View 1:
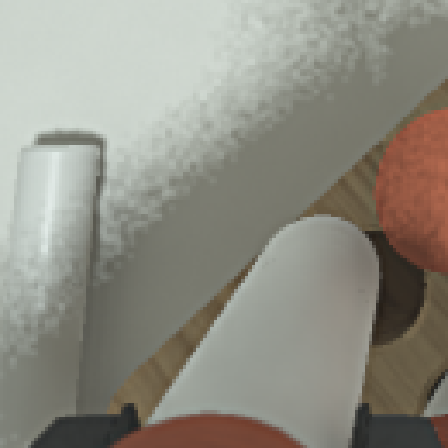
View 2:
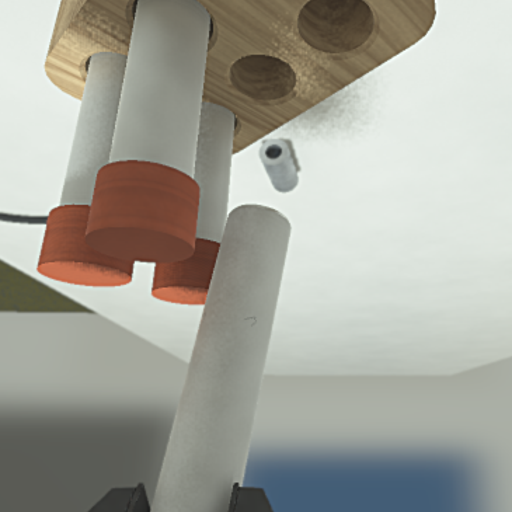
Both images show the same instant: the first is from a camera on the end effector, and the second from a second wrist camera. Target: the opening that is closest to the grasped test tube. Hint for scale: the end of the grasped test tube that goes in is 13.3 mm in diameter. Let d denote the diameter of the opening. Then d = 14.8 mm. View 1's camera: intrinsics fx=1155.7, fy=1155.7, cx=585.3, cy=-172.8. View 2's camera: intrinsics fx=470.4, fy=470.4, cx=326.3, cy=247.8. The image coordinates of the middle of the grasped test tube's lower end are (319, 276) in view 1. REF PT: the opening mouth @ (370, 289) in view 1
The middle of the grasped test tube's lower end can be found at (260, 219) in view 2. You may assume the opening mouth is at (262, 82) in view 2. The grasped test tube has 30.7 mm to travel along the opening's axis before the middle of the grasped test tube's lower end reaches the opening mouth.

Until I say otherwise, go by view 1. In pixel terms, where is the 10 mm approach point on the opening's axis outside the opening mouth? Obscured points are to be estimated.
(356, 299)
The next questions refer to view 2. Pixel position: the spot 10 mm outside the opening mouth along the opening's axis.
(260, 120)
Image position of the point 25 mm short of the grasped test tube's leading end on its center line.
(234, 336)
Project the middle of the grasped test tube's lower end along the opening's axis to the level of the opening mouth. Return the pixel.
(266, 97)
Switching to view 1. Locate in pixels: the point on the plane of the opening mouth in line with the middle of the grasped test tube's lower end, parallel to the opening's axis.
(370, 248)
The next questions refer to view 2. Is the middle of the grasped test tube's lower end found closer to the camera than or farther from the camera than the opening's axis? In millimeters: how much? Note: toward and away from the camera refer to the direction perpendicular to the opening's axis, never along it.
5 mm farther
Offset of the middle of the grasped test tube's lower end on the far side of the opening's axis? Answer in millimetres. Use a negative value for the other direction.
5
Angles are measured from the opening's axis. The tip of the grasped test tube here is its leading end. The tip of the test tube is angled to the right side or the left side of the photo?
It is angled to the right side.
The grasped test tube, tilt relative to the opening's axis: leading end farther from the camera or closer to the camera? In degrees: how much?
4.0 deg farther
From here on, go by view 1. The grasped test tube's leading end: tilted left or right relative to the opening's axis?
Left
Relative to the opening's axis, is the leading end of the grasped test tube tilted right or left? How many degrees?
8.0 deg left
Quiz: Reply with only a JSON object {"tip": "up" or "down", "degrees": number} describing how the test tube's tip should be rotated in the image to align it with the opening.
{"tip": "down", "degrees": 5.3}
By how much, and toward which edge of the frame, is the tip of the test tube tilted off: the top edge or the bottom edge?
5.3° toward the top edge
